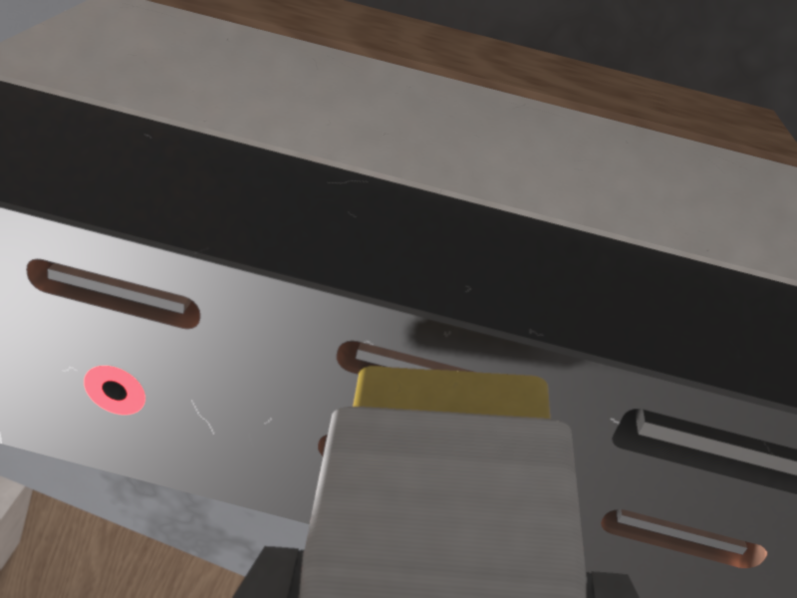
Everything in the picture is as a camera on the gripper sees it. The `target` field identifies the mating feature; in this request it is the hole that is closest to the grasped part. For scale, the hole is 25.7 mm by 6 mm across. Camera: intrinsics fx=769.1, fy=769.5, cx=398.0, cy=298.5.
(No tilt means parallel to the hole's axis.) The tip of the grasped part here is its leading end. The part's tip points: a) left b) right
a
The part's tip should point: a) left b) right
b
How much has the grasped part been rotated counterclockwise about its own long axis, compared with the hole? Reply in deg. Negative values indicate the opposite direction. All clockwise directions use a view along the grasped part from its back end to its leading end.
+11.4
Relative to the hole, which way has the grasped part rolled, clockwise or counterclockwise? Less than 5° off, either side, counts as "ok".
Counterclockwise
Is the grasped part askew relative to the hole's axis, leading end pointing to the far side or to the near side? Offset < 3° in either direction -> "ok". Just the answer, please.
Near side
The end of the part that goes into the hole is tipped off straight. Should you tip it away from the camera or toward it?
away
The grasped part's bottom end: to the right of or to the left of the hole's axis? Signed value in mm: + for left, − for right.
-4.0
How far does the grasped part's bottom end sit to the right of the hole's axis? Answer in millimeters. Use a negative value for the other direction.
+4.0
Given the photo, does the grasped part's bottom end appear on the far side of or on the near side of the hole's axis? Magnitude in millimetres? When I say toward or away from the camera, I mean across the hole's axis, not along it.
3.9 mm to the near side
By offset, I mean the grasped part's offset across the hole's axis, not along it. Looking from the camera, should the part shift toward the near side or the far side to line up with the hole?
Far side
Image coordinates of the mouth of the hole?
[424, 375]
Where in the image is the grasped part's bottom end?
[452, 383]
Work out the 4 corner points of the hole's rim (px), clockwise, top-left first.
[340, 336], [518, 382], [506, 413], [333, 368]
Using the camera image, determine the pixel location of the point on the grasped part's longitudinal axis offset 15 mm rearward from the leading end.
[447, 476]
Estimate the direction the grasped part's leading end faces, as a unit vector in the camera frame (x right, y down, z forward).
[0.09, -0.65, 0.76]
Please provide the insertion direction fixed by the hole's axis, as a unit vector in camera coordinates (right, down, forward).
[0.15, -0.55, 0.82]
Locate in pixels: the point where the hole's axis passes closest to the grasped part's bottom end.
[419, 399]
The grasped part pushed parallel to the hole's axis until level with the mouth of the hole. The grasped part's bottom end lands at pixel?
[455, 359]
